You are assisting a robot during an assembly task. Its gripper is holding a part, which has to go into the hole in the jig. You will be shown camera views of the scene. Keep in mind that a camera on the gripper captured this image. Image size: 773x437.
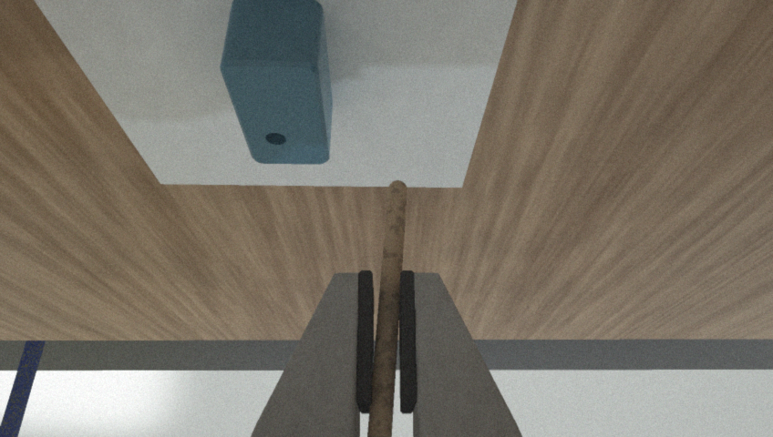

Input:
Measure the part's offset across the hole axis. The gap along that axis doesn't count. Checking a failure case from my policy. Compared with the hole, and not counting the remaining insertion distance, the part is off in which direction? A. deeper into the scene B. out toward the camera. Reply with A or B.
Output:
B
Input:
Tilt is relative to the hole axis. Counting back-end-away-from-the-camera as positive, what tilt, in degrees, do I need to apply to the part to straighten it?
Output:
3 degrees
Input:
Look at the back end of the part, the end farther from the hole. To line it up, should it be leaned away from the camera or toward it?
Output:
Away
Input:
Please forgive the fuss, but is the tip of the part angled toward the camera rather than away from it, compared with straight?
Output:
No
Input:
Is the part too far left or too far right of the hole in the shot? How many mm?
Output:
Right, 27.3 mm
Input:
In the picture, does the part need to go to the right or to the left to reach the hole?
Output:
It needs to go to the left.
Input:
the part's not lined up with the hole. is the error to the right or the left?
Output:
to the right
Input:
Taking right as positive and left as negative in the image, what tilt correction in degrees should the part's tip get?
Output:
-5°
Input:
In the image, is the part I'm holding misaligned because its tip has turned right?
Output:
Yes
